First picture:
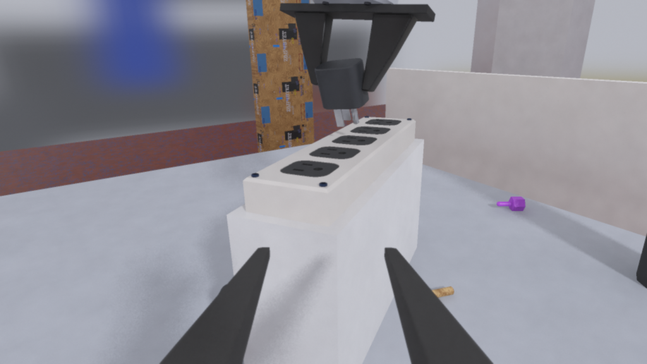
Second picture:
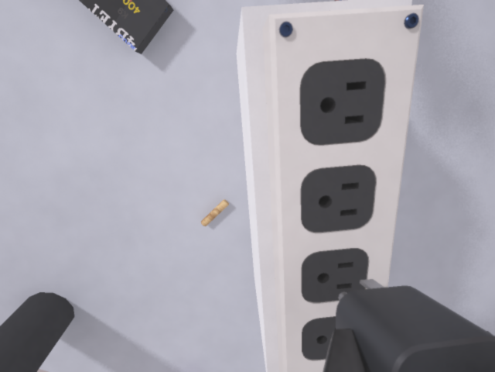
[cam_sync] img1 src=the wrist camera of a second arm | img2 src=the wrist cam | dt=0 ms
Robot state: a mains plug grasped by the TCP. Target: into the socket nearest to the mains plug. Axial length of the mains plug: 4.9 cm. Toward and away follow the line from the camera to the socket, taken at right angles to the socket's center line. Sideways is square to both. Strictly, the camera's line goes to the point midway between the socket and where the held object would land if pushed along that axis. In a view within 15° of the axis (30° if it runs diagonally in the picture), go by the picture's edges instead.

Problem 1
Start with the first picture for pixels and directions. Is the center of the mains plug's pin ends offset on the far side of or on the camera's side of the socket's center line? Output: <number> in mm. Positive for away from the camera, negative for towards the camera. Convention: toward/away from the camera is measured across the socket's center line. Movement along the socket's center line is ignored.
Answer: 1.2

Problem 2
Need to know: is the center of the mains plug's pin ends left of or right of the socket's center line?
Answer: Left

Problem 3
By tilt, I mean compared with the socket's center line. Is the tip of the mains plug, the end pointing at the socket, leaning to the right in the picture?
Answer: Yes

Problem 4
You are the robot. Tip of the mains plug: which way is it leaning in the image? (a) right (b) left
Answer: a

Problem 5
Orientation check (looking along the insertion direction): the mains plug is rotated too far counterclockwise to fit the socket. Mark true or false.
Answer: False

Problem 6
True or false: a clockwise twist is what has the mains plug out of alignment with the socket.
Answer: True

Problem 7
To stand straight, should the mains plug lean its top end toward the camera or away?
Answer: away

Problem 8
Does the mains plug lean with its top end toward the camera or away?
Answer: toward
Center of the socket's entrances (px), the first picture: (354, 140)
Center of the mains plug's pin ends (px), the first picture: (349, 123)
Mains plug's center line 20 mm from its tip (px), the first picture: (345, 100)
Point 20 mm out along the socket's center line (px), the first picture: (354, 115)
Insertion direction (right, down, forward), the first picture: [0.02, 0.94, 0.34]
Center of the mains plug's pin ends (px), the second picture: (355, 295)
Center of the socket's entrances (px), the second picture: (334, 276)
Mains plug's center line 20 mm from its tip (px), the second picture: (383, 320)
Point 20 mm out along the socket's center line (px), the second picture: (352, 307)
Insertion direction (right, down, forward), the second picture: [-0.07, -0.33, 0.94]
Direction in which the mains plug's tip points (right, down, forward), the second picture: [-0.14, -0.08, 0.99]
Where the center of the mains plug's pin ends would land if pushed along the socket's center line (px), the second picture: (342, 275)
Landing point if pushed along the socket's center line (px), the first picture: (349, 139)

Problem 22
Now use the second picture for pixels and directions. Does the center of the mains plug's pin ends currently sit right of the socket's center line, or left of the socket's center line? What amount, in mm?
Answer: 3.8 mm right

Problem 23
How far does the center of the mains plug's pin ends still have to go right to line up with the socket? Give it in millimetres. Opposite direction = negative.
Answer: -3.8
